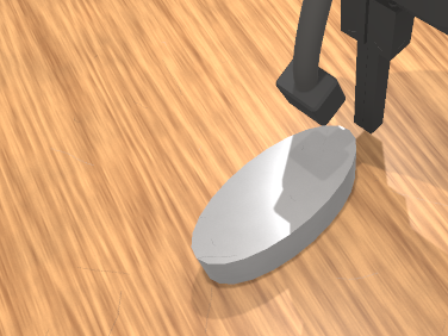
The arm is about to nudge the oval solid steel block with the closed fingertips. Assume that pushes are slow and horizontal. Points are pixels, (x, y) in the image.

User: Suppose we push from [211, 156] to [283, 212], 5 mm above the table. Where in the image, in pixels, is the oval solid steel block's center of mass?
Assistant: [280, 203]

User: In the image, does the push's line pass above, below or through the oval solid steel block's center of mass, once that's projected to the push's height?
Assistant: Through it

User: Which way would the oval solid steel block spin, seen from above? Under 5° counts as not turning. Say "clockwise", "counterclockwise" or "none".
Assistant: none
